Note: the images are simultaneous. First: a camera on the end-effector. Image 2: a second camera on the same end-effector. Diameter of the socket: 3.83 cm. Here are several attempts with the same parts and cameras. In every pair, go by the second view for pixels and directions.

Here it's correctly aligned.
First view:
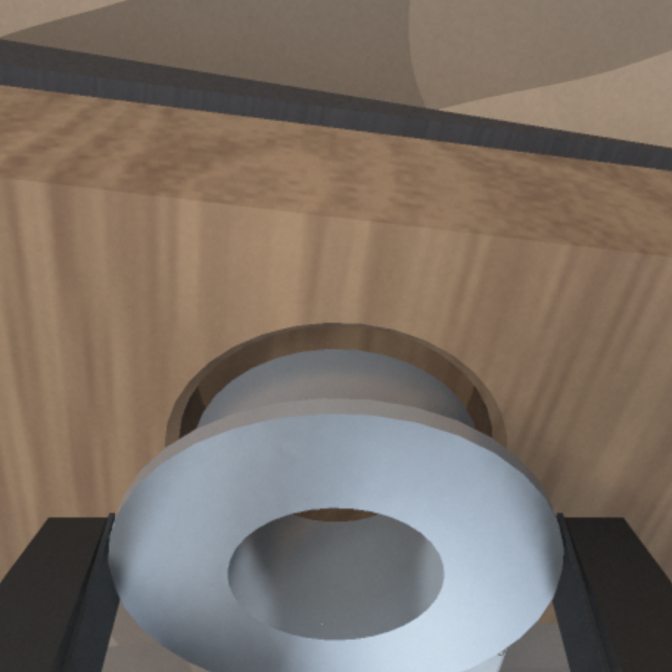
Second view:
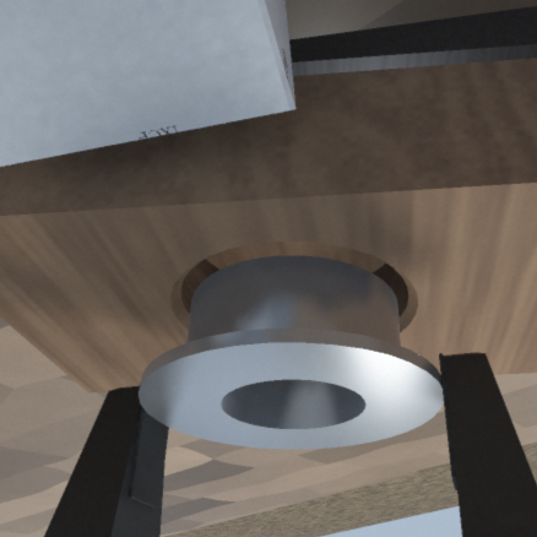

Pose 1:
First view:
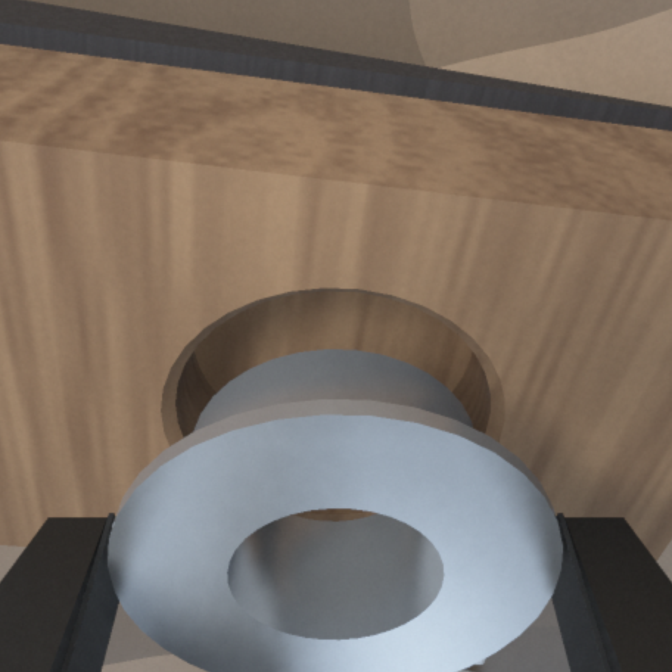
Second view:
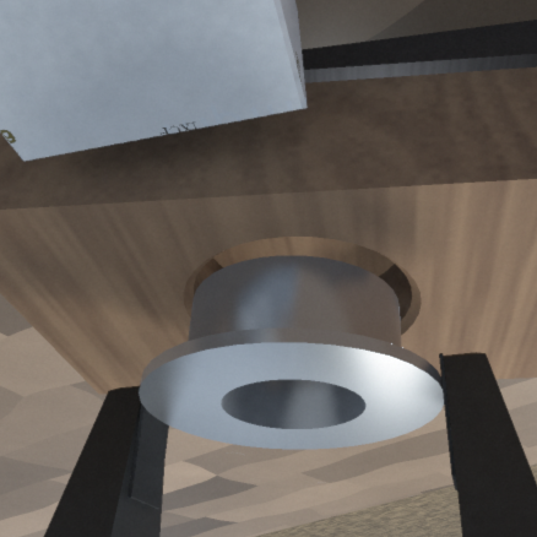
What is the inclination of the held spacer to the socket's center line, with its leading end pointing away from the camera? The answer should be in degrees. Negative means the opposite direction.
-3
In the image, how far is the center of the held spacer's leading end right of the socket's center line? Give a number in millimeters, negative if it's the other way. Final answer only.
-1.0
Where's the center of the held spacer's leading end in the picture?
(297, 311)
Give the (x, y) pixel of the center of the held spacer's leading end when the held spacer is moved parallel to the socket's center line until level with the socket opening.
(297, 298)
